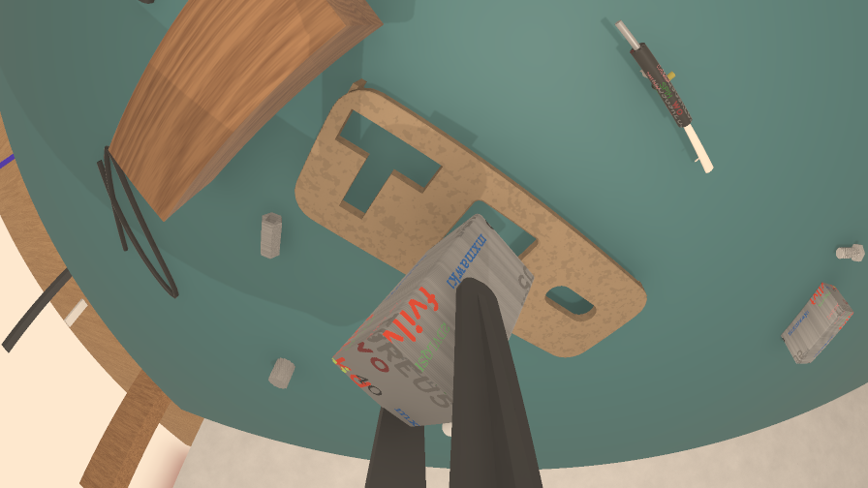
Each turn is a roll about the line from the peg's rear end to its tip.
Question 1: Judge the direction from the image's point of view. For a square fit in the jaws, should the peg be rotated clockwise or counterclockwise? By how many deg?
14 degrees counterclockwise

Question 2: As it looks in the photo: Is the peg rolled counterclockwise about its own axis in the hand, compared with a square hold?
no

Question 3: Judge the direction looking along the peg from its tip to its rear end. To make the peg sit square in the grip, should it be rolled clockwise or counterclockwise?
clockwise
